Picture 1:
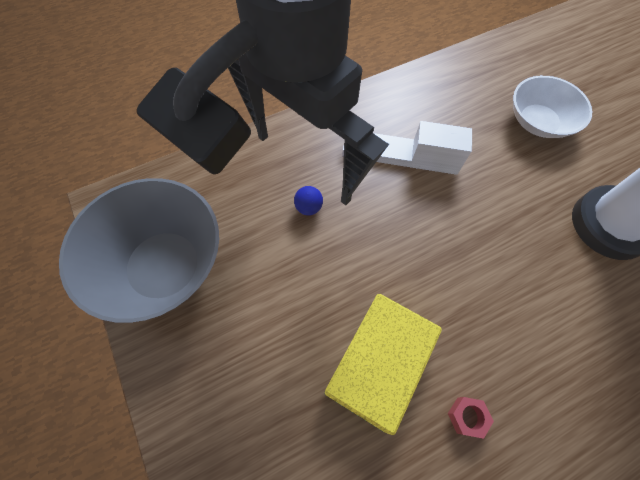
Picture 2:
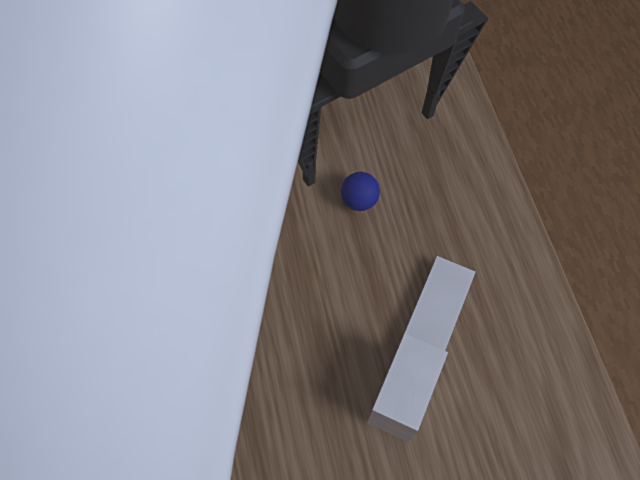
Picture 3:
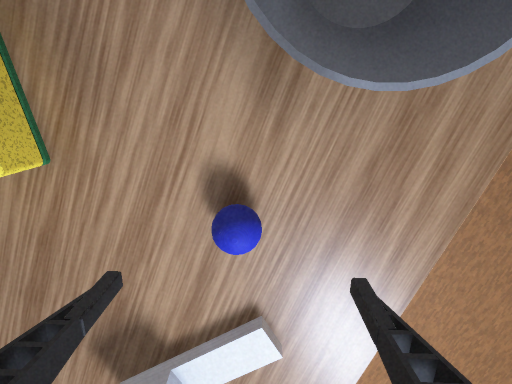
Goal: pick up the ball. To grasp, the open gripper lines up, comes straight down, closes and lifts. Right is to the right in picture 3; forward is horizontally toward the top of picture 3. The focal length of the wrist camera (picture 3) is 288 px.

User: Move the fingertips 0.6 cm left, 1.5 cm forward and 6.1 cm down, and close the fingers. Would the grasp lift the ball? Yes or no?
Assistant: No
